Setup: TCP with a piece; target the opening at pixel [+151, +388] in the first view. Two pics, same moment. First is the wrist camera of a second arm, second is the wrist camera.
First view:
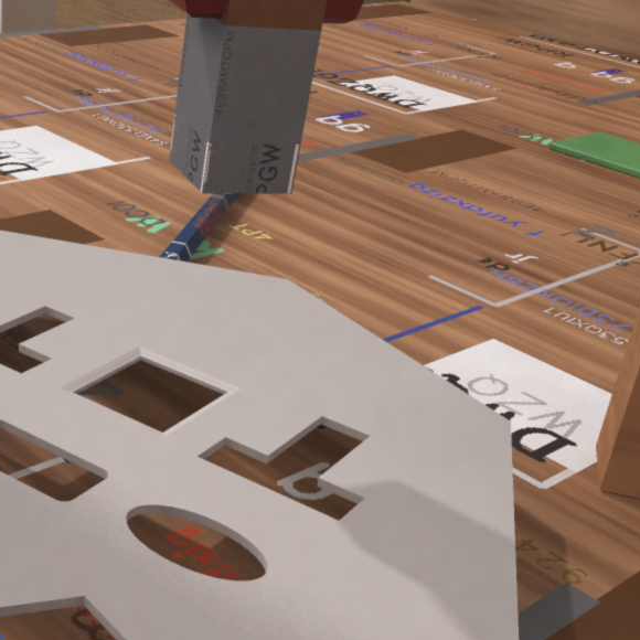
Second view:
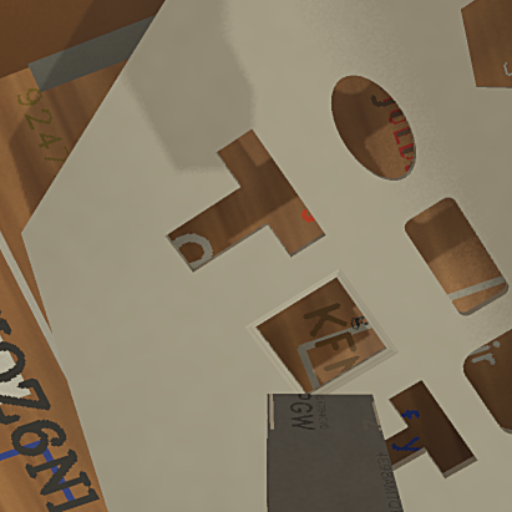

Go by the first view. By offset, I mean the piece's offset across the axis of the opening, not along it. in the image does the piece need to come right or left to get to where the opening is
left

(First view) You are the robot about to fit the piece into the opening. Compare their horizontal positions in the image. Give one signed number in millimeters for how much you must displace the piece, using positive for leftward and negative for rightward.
+10 mm

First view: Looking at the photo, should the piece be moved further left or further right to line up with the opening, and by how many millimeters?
Further left, 10 mm

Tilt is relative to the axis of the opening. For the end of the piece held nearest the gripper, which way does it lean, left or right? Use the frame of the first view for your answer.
right

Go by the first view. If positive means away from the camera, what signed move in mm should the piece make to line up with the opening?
+7 mm
